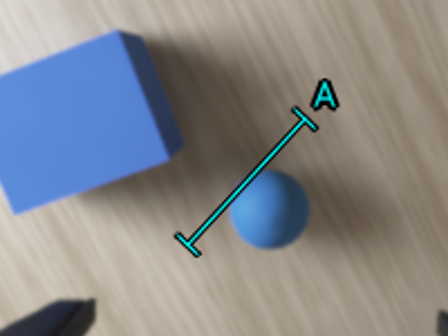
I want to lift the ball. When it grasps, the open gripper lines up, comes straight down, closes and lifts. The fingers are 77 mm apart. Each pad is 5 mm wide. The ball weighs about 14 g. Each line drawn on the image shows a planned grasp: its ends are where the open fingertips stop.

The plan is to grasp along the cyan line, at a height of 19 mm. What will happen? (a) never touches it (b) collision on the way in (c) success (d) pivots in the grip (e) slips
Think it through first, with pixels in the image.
Open fingertips: (187, 244) and (304, 118)
Way in: clear.
The fingers overlap it by 9 mm from their tips.
They meet a corner or a slope.
That's too steep for friction to hold.
Answer: e
